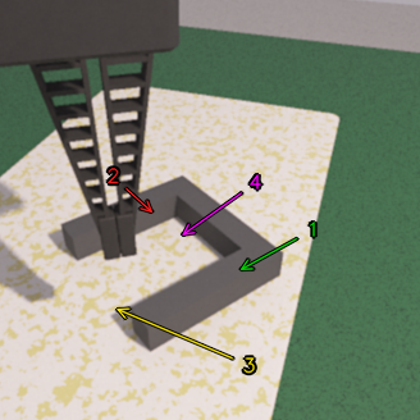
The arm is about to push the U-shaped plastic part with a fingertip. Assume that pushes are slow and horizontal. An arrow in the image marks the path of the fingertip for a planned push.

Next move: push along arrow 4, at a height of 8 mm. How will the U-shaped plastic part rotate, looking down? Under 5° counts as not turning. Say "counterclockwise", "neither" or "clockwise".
counterclockwise
